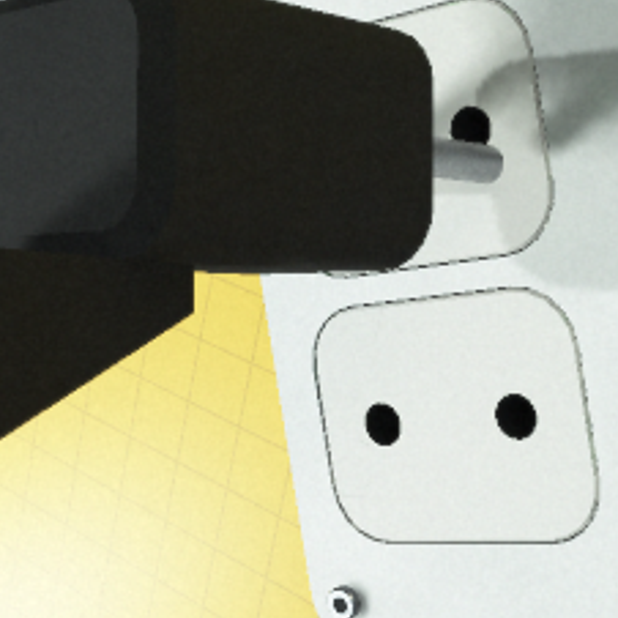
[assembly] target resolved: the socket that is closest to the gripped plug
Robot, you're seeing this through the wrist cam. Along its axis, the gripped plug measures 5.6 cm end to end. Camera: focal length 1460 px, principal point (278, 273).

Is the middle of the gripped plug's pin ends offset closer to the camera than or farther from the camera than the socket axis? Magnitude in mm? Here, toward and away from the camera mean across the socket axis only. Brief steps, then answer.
Tip at (422, 170), socket at (403, 143)
Gap along the axis ≈ 3.1 mm
Pushed straight in, it lands at (436, 169)
Its miss has a component of 30.9 px closer to the camera
Scale that way ≈ 7.1 px/mm
Offset = 30.9 / 7.1 = 4.4 mm
Answer: 4.4 mm closer
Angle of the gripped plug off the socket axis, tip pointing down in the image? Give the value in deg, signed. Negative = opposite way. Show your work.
Tip at (422, 170)
50 mm back along its center line: (91, 127)
If it were straight, that would be at (127, 204)
The difference has a component of 80.4 px up in the image
At about 10.99 px/mm, that's 80.4 / 10.99 = 7.3 mm
Its back end leans asin(7.3 / 50) = 8° that way, so its tip points down in the image
Answer: 8
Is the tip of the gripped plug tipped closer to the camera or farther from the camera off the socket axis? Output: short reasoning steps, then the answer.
Tip at (422, 170)
50 mm back along its center line: (91, 127)
If it were straight, that would be at (127, 204)
The difference has a component of 34.0 px farther from the camera
At about 7.88 px/mm, that's 34.0 / 7.88 = 4.3 mm
Its back end leans asin(4.3 / 50) = 5° that way, so its tip points closer to the camera
Answer: closer
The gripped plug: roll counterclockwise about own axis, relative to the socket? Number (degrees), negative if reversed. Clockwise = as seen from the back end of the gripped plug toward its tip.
-5
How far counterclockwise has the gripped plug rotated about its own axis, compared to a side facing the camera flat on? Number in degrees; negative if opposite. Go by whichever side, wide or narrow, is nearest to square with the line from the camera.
10
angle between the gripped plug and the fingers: 19°
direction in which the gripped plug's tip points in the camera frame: [0.68, 0.03, 0.73]
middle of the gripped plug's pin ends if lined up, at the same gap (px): (389, 144)
